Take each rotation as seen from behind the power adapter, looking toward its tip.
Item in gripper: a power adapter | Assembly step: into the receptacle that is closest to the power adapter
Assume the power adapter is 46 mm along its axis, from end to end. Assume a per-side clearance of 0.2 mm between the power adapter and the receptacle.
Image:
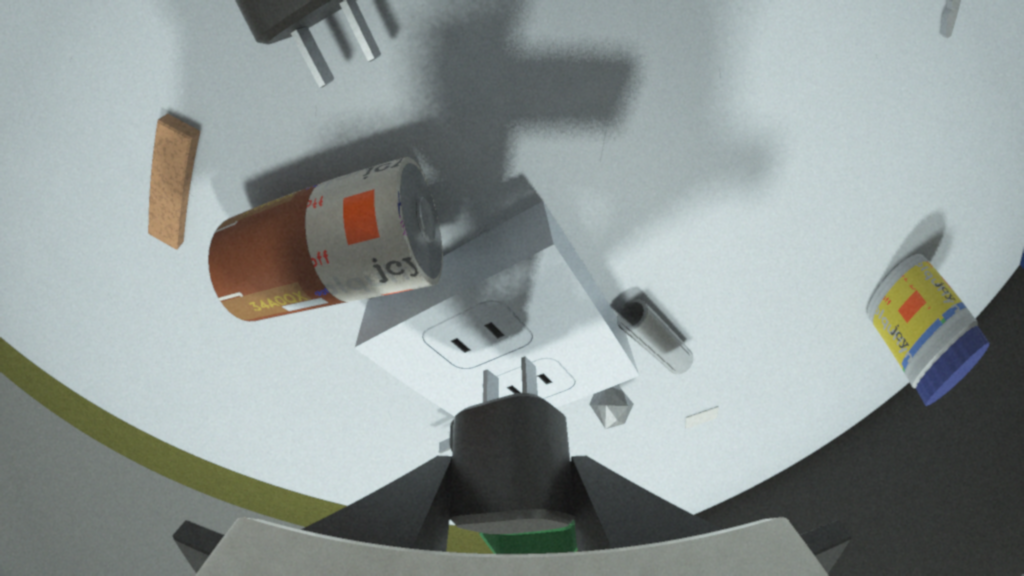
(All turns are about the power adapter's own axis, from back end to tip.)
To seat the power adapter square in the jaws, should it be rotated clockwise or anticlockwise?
Clockwise
